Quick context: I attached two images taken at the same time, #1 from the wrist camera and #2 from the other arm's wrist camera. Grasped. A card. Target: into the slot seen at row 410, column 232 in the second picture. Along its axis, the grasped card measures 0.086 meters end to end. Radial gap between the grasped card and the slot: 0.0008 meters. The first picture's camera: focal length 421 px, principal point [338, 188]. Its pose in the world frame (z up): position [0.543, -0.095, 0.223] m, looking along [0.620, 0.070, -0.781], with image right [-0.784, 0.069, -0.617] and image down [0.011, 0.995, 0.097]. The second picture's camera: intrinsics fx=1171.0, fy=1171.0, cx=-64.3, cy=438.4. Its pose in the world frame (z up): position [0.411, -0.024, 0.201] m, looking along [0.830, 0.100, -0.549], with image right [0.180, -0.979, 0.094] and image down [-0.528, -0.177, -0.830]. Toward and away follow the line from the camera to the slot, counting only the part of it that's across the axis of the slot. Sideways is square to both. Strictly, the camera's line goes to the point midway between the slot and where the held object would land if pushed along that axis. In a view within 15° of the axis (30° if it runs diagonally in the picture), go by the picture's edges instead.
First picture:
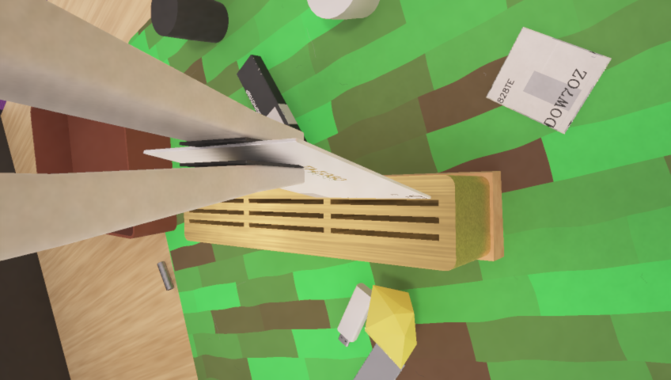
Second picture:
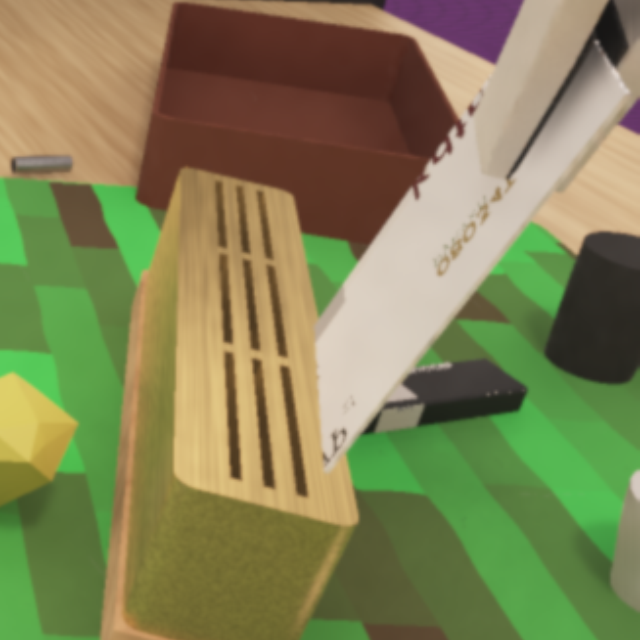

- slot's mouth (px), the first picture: [379, 233]
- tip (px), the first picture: [368, 197]
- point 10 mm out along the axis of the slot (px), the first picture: [367, 236]
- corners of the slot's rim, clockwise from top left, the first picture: [330, 227], [439, 234], [439, 240], [330, 233]
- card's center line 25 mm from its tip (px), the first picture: [337, 187]
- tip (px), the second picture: [320, 394]
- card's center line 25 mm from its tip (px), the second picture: [385, 306]
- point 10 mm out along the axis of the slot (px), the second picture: [246, 372]
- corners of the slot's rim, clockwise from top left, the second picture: [223, 350], [233, 353], [242, 481], [230, 478]
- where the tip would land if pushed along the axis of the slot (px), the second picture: [304, 430]
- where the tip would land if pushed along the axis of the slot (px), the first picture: [381, 196]
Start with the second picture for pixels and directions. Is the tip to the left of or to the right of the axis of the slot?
right
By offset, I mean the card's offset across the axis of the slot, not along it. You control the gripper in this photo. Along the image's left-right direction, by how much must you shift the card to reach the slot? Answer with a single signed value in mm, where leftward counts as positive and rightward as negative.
+16.1 mm
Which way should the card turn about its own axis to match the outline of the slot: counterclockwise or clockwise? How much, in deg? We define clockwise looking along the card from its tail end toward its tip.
0°
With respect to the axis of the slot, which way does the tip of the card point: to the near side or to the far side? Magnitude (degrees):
4° to the far side
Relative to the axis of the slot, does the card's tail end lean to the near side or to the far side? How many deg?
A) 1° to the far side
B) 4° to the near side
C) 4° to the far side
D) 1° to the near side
B
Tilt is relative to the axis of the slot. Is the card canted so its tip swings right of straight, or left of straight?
Left
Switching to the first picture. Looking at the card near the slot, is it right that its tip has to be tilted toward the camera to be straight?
Yes
